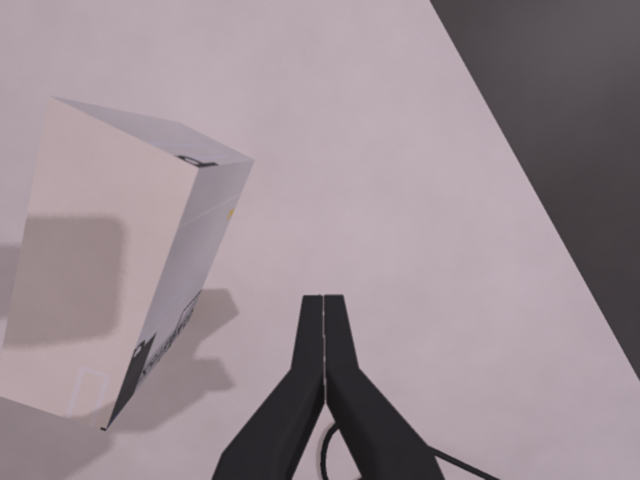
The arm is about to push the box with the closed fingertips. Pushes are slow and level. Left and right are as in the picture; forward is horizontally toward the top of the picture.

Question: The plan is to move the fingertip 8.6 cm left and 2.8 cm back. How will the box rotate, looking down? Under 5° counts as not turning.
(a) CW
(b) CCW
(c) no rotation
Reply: a

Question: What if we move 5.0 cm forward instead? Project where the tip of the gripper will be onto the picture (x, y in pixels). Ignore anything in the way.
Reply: (324, 167)

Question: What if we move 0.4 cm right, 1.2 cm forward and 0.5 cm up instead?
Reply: (337, 291)
